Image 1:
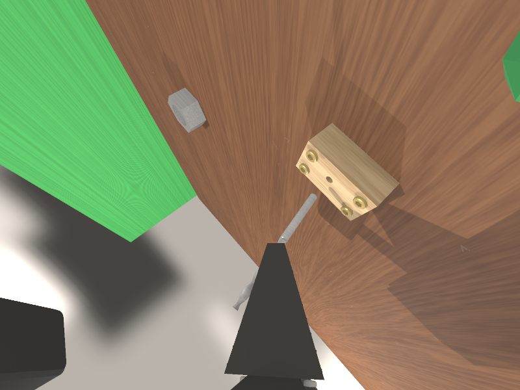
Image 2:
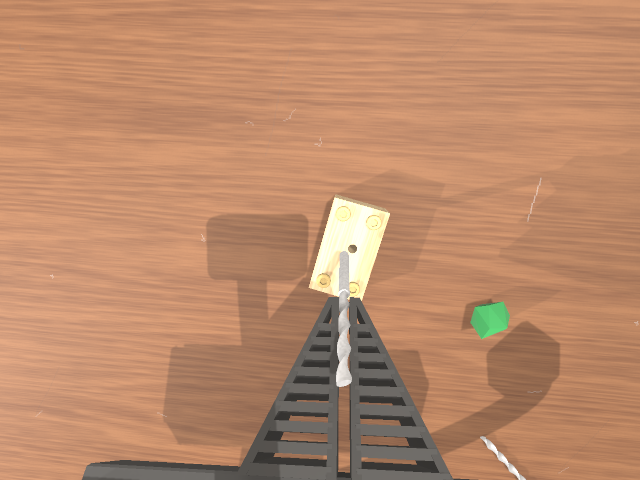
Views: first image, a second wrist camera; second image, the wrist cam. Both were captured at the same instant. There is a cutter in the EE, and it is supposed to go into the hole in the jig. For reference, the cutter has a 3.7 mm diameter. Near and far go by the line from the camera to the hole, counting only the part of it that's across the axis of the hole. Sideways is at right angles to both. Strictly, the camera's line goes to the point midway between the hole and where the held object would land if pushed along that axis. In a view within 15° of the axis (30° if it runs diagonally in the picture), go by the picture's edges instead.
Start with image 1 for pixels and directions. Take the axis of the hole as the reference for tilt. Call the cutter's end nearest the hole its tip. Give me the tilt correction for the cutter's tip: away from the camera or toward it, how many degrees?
Toward the camera, 4.2°

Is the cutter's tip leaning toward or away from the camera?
It's leaning away from the camera.

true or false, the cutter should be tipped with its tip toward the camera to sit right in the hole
true

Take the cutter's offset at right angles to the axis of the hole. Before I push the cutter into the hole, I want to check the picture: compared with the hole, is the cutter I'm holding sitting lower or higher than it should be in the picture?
lower

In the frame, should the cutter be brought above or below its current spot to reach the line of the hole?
Above

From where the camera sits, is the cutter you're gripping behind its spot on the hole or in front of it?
Behind

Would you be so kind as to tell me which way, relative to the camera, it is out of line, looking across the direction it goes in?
Away from the camera

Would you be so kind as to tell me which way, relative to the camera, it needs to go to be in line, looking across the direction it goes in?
Toward the camera

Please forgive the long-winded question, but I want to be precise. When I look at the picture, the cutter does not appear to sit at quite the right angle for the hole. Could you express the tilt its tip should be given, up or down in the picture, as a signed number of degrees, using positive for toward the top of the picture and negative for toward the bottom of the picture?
-11.6°

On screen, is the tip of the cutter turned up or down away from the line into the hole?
up

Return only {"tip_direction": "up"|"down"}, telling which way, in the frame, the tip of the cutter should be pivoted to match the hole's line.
{"tip_direction": "down"}
